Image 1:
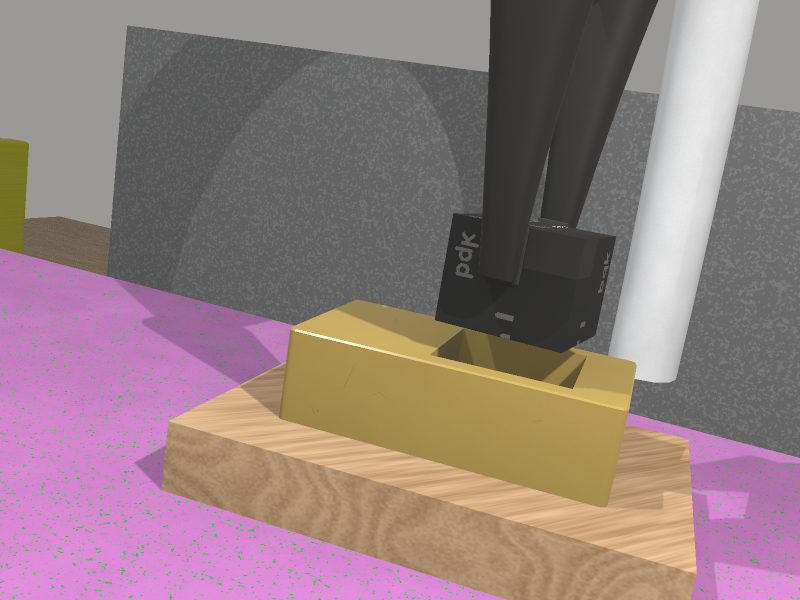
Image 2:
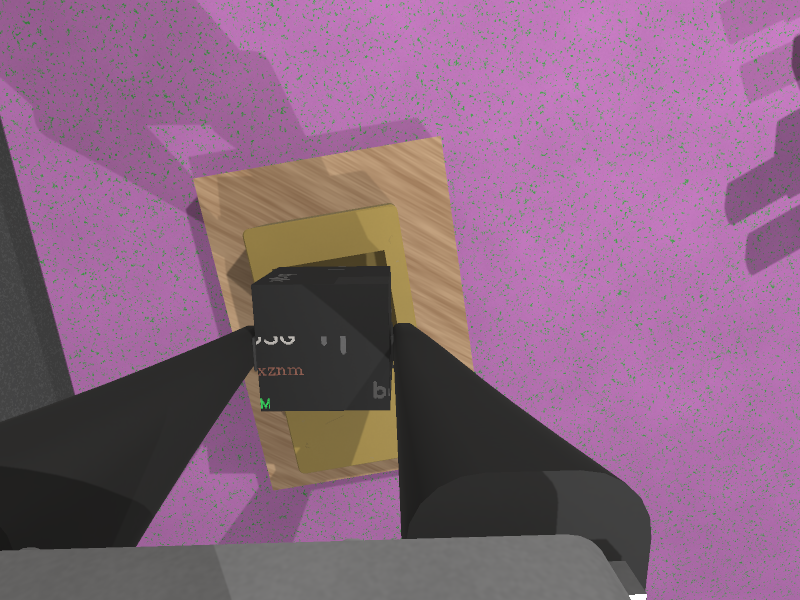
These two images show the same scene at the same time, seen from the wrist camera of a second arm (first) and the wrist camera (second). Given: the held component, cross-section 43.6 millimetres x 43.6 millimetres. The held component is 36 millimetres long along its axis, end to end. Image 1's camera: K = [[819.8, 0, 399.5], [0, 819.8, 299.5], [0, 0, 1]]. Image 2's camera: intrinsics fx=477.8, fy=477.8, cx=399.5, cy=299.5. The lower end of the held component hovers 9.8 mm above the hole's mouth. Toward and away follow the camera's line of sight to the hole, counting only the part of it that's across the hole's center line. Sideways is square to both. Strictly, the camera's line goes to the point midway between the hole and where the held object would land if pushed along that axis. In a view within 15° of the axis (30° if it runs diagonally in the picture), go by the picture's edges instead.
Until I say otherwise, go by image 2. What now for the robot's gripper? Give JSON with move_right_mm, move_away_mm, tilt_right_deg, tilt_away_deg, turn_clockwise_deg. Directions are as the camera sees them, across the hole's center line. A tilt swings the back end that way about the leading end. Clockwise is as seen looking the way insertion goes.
{"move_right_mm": 0.0, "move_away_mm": 0.0, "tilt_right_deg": 2, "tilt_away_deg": -1, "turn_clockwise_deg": -9}
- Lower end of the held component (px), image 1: (517, 328)
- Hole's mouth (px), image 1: (512, 355)
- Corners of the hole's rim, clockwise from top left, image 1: (429, 354), (463, 328), (587, 356), (572, 389)
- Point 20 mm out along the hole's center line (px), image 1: (523, 299)
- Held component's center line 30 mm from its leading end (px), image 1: (534, 241)
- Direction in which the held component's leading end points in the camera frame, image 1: [-0.16, 0.97, 0.18]
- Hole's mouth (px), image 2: (339, 314)
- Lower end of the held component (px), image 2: (336, 320)
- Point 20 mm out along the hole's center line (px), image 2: (334, 327)
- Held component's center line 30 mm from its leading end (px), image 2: (325, 344)
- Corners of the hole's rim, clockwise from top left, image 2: (271, 269), (384, 250), (403, 356), (296, 375)
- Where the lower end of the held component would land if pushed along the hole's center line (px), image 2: (339, 314)
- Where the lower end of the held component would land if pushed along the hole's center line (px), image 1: (512, 355)
